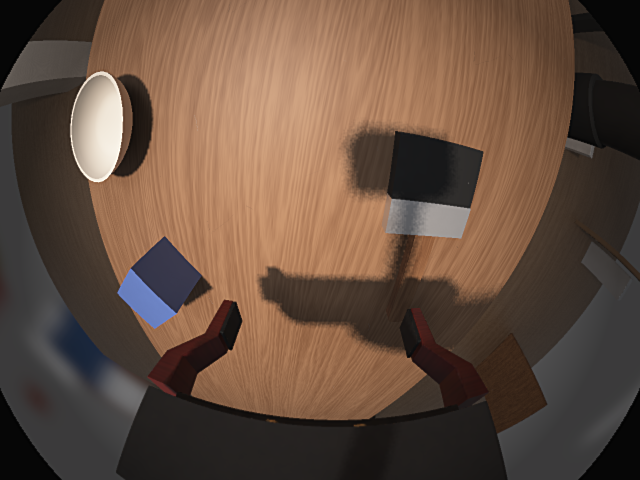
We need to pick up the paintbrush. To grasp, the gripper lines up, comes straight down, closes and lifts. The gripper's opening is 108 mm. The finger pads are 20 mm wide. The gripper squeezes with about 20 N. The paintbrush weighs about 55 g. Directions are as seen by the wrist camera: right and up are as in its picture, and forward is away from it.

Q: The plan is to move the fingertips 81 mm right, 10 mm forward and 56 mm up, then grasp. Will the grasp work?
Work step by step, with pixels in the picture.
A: Open fingertips: (362, 227) and (487, 234)
Their height above the table: 19 mm
Way in: clear.
Between the pads: nothing. They close 6 mm short of it.
Answer: No

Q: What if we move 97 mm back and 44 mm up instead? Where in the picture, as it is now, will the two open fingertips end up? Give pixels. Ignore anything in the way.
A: (107, 251) and (541, 269)

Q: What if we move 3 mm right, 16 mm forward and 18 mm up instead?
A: (250, 280) and (400, 287)
